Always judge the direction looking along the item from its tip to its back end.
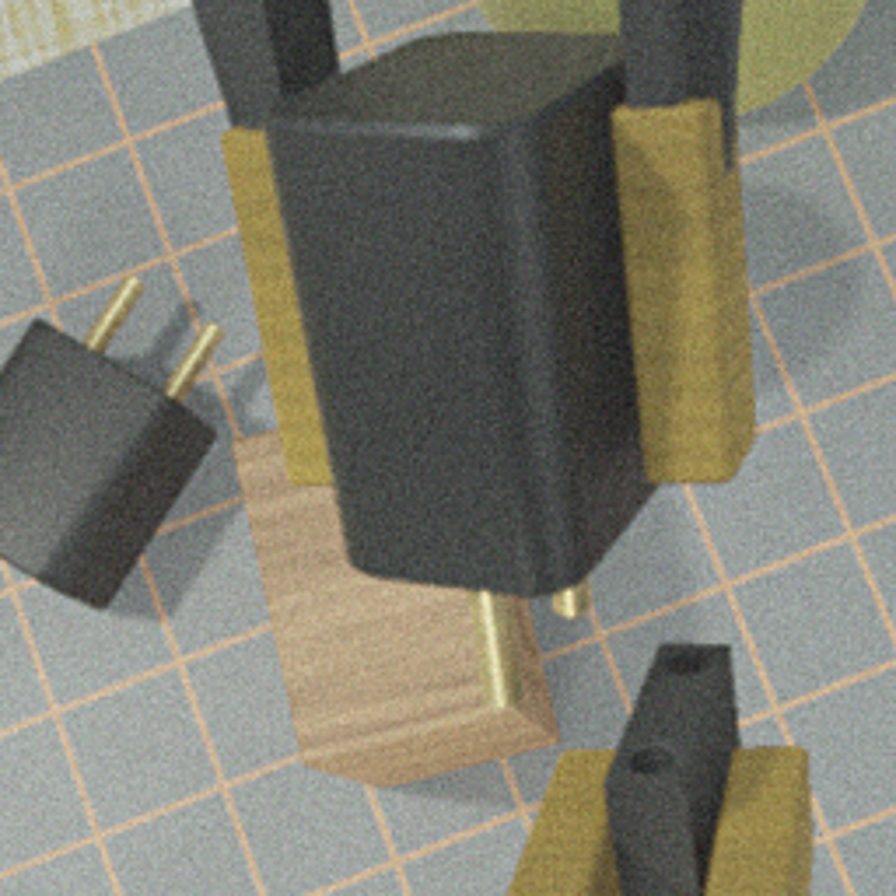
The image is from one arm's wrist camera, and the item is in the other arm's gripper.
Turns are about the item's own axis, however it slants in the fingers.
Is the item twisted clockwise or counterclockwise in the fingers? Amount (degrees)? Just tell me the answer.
Counterclockwise, 8 degrees

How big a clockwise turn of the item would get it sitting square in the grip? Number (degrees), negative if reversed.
8
